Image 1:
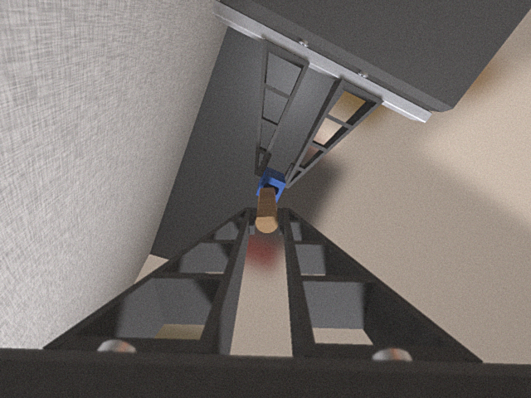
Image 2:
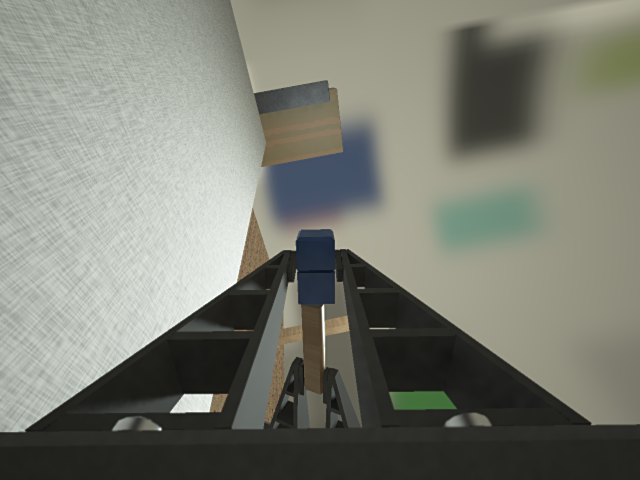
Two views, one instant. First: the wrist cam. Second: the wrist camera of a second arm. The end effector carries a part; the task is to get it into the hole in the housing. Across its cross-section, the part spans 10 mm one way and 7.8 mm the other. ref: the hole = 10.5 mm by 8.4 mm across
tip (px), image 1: [267, 192]
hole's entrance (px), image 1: [270, 189]
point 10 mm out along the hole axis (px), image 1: [270, 194]
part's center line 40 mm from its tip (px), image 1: [267, 219]
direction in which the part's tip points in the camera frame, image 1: [0.01, -0.34, 0.94]
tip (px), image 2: [312, 303]
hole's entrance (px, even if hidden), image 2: [316, 295]
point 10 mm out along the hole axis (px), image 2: [317, 316]
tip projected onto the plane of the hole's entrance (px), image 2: [312, 294]
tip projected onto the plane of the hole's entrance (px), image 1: [267, 189]
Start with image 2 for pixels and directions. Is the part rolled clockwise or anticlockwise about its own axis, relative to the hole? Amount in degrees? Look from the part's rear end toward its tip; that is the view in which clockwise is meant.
anticlockwise, 25°
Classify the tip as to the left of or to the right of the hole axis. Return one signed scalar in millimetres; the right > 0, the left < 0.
-2.0
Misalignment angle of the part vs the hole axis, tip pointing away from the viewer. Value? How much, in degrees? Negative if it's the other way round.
1
